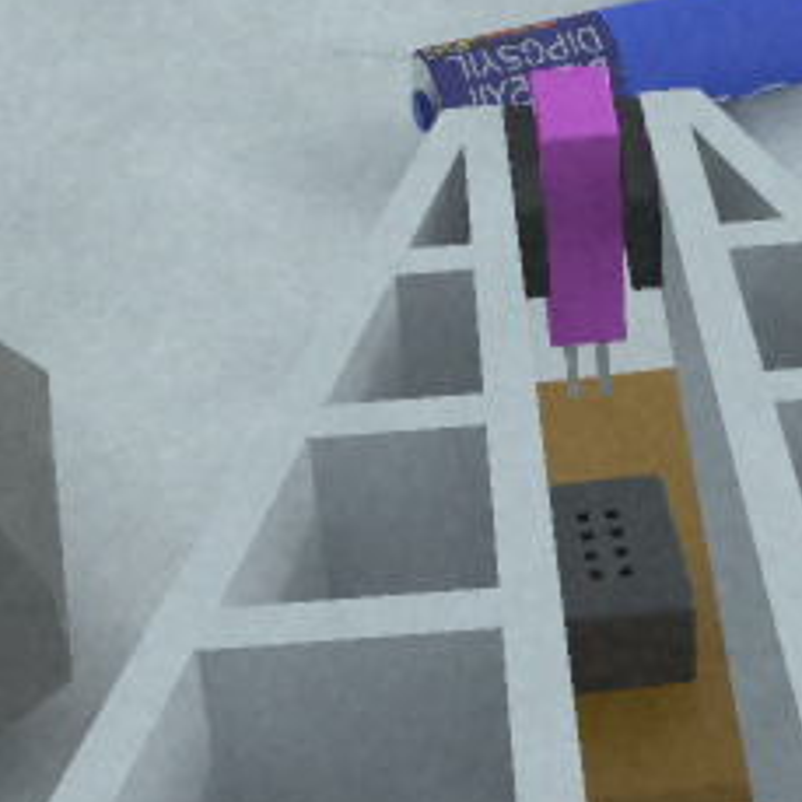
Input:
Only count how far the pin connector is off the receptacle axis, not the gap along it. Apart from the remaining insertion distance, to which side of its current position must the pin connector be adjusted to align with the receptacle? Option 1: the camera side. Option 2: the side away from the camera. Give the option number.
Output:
1

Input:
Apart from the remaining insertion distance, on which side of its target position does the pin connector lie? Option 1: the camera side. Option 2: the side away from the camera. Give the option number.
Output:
2

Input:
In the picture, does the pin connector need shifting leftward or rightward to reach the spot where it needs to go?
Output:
It needs shifting rightward.

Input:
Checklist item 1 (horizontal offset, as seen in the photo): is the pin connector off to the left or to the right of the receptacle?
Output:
Left

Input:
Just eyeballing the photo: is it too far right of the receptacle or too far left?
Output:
It's too far left.
